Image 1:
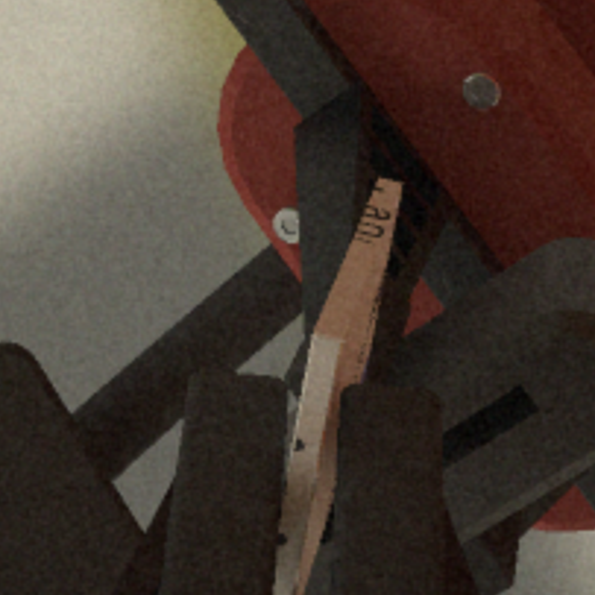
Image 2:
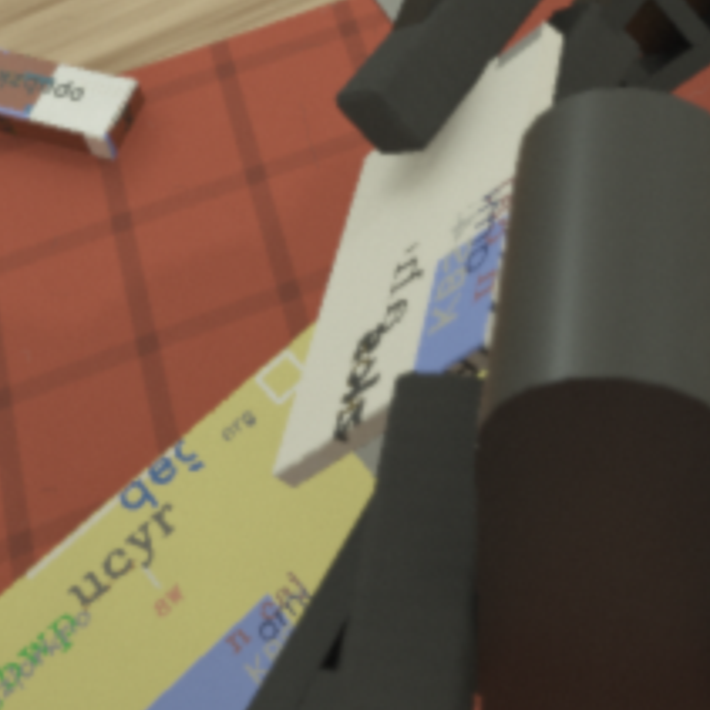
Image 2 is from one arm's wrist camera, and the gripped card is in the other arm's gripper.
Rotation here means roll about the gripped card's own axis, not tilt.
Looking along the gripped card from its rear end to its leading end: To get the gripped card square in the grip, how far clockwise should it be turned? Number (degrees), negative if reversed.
-7
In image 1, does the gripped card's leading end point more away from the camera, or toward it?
away
